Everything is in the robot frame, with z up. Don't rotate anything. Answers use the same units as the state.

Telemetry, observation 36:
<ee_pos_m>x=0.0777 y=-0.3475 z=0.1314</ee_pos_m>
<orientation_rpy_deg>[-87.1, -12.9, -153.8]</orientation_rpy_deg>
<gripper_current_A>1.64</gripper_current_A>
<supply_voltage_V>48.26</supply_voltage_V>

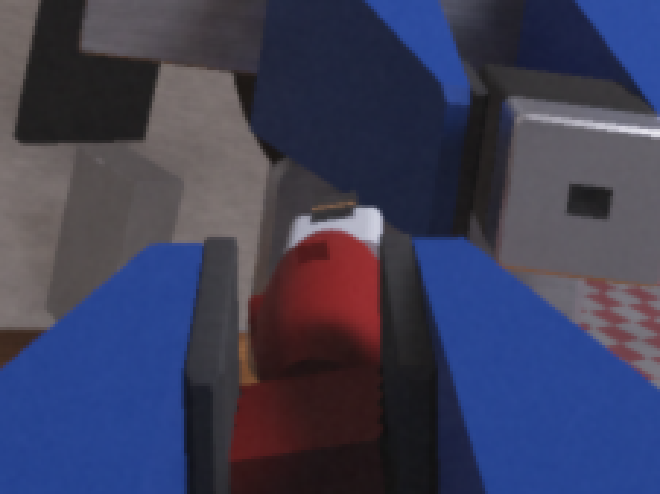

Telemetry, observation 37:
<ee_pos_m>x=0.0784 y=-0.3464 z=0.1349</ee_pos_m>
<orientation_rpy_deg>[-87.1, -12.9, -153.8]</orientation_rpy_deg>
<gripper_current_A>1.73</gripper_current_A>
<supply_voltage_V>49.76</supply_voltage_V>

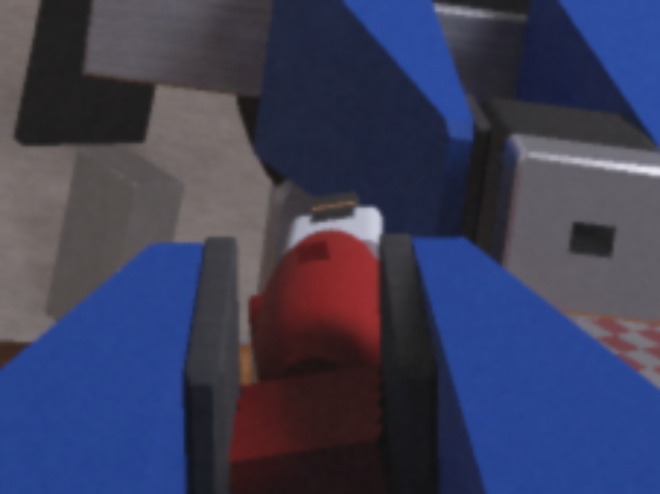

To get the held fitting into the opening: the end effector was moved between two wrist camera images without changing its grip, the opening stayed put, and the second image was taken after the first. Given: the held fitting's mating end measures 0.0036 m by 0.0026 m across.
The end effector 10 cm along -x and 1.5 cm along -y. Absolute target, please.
x=-0.0216 y=-0.3614 z=0.1349

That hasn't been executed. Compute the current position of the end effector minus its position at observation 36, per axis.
x=0.0007 y=0.0011 z=0.0035

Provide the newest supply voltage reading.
49.76 V

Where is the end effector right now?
x=0.0784 y=-0.3464 z=0.1349
